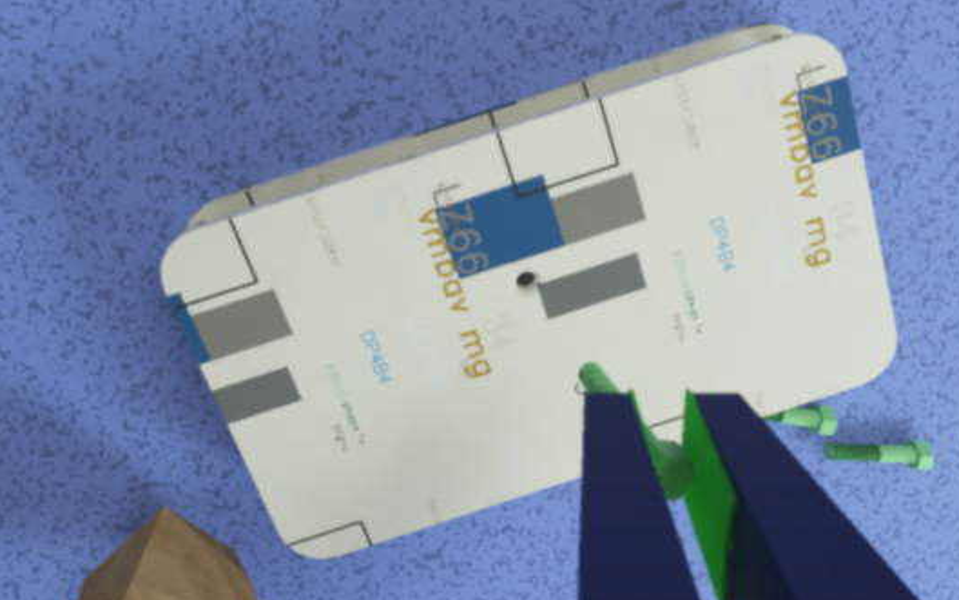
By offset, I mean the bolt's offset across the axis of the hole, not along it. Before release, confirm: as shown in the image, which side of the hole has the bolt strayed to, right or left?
Right

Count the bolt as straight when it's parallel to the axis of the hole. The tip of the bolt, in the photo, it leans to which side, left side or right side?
left

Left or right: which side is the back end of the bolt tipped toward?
Right
